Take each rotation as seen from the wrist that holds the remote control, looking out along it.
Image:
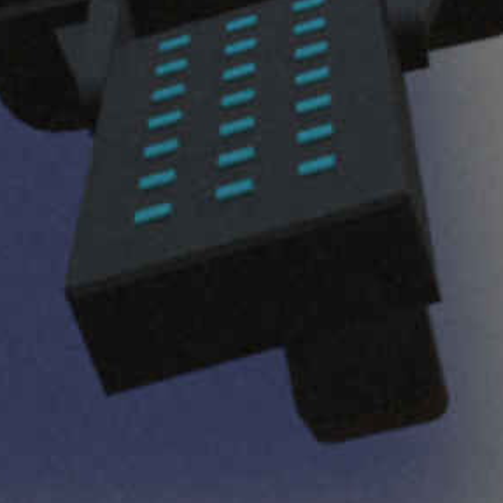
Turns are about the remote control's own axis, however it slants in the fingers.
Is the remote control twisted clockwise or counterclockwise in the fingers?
Clockwise
